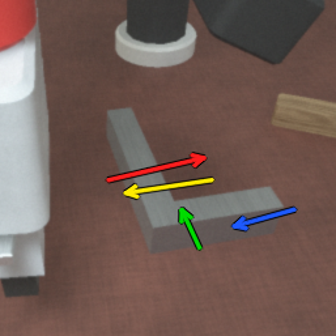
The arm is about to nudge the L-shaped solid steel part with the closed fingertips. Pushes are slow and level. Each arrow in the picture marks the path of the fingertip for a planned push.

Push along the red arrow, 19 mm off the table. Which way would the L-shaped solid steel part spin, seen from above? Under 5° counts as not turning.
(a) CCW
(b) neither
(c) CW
c
